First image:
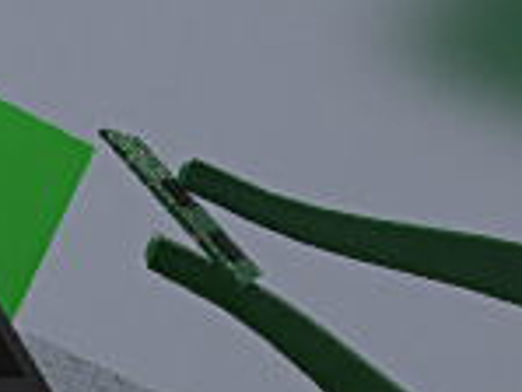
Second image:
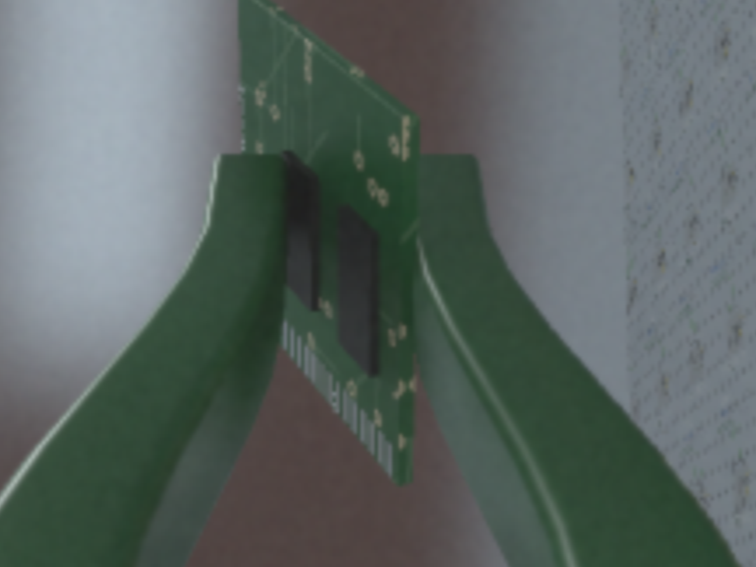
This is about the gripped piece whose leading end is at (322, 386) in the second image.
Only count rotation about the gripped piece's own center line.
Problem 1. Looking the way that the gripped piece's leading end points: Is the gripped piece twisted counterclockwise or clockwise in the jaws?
counterclockwise
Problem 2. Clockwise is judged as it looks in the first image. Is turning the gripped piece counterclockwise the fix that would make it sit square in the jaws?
yes
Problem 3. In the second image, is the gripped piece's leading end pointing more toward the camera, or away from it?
away
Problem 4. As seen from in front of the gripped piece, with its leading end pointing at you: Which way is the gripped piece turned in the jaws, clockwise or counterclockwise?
clockwise
